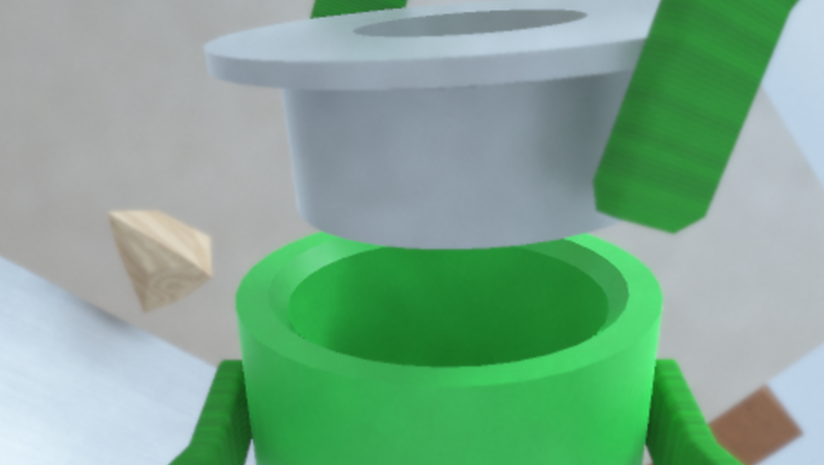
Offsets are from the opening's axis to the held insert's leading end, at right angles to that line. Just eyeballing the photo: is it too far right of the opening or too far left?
It's too far right.
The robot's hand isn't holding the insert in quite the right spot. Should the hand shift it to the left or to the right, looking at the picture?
It should shift it to the left.
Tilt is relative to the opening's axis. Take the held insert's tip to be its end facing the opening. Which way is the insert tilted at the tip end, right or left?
Right
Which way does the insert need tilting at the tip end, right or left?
Left
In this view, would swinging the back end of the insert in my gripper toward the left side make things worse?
Yes
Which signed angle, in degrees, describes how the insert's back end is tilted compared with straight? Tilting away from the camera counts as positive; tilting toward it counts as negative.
+1.7°
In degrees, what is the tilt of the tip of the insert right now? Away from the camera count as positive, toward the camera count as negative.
-1.7°
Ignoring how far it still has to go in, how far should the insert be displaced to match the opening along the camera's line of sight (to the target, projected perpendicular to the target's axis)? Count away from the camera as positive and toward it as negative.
+5.5 mm
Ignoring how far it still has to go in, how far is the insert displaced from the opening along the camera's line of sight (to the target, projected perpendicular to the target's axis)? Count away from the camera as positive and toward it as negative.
-5.5 mm
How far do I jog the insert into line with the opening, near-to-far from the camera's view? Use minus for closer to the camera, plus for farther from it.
+5.5 mm
